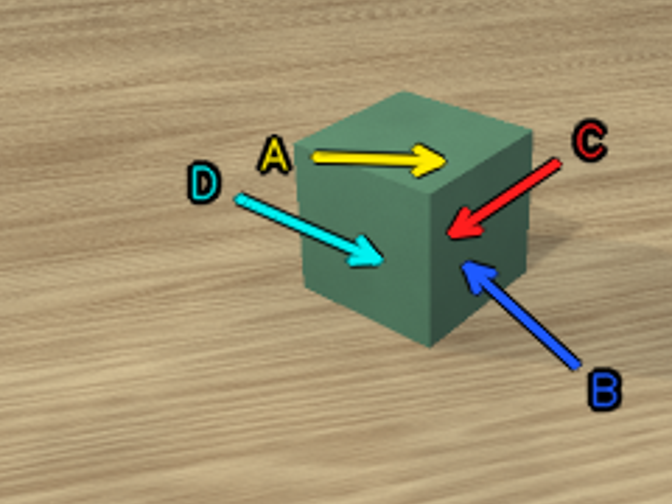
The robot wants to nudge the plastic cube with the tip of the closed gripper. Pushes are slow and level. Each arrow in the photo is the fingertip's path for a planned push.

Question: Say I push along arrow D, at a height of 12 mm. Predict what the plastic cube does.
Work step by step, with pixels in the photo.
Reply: The push goes from [239, 198] to [376, 259].
In the photo, it goes mostly right.
The center of mass is at [415, 210]. Projected to the push's height, it's at [415, 239].
The push's line passes below the center of mass.
Pushing right, below the center of mass, turns it counterclockwise.
Answer: It slides, and turns counterclockwise by about 25° (seen from above).
